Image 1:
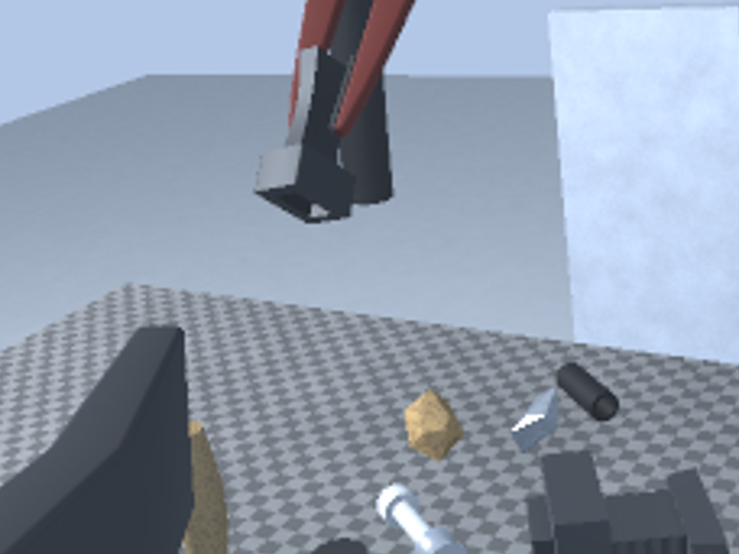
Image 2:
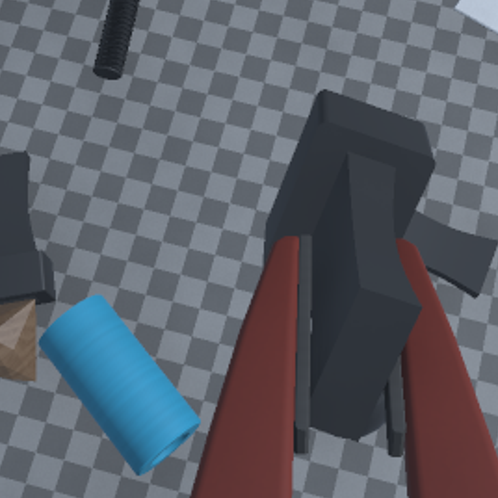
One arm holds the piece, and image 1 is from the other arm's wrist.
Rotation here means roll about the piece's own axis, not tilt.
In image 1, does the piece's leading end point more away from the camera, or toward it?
toward
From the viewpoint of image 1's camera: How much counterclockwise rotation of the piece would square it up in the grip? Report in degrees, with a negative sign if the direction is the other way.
-19.1
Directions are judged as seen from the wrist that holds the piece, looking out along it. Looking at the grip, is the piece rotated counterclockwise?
no
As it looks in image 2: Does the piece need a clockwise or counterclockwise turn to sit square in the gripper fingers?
counterclockwise
